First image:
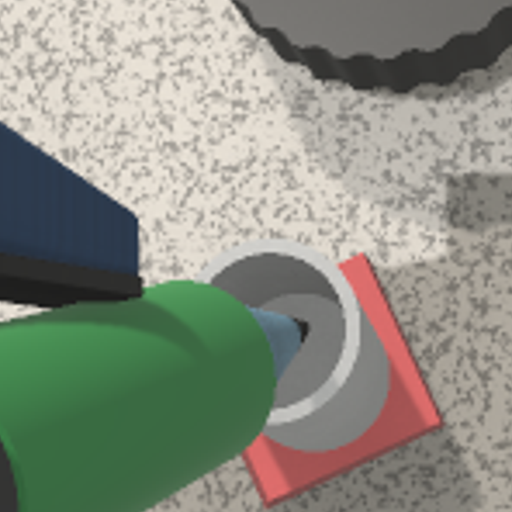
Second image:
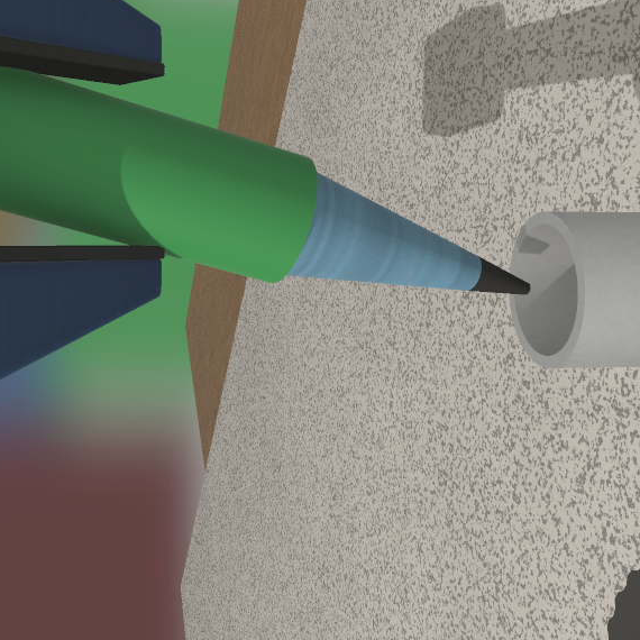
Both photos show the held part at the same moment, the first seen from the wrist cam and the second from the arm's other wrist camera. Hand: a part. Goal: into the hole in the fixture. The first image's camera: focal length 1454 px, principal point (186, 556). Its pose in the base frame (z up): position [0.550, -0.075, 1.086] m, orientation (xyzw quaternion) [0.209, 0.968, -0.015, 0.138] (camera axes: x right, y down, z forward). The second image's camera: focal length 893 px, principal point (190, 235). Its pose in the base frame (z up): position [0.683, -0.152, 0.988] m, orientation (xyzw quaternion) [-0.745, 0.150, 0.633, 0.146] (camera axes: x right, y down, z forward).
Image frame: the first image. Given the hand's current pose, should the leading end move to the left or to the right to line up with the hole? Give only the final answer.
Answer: Left
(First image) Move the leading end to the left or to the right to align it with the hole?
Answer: Left
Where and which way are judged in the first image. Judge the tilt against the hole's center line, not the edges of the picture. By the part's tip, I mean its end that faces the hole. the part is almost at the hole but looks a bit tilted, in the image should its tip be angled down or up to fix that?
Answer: its tip should be angled down.
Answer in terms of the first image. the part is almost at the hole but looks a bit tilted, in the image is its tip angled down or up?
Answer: its tip is angled up.
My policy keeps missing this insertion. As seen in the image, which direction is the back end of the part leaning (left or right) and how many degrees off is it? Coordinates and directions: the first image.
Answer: Left, 9 degrees
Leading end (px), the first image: (302, 328)
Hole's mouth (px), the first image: (267, 331)
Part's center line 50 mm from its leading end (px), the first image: (134, 397)
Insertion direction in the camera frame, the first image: [0.21, 0.00, 0.98]
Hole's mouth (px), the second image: (543, 289)
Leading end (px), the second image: (526, 289)
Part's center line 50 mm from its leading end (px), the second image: (203, 195)
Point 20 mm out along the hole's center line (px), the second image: (403, 290)
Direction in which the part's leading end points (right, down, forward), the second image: [0.93, 0.26, 0.24]
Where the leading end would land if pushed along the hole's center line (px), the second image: (529, 288)
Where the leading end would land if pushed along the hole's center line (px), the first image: (303, 328)
